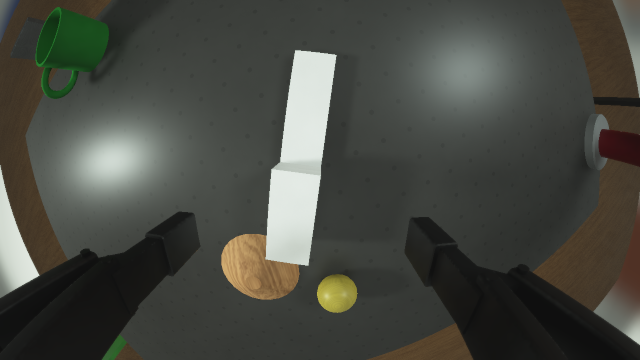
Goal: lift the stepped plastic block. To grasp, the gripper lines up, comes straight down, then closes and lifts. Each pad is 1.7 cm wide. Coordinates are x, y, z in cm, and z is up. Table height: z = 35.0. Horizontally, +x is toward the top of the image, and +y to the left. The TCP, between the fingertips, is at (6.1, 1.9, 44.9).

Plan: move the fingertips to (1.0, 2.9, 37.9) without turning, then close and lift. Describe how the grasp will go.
It's held firmly, and lifts cleanly.

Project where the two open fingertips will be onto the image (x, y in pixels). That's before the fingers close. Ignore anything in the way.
(236, 250) and (358, 255)

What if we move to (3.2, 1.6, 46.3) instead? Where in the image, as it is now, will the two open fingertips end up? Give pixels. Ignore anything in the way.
(202, 293) and (410, 300)

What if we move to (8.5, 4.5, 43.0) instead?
(169, 176) and (349, 178)

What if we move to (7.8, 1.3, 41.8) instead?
(225, 184) and (401, 186)
